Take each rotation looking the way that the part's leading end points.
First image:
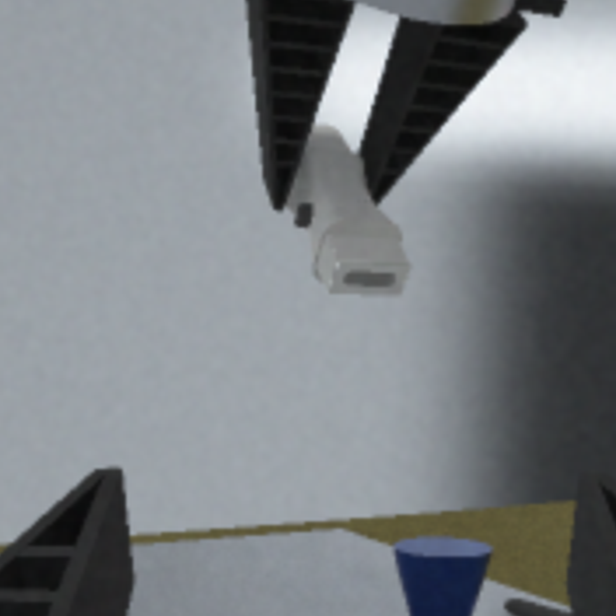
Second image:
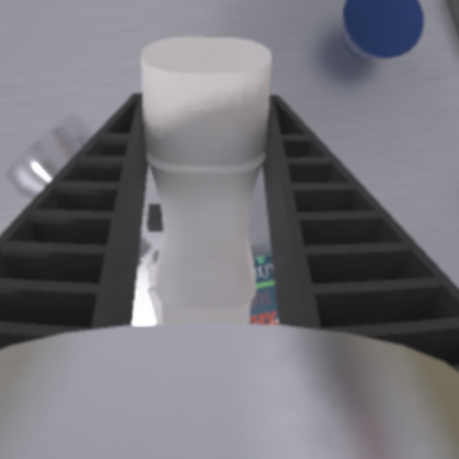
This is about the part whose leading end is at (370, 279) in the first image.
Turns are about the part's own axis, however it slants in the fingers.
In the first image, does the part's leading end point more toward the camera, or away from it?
Toward
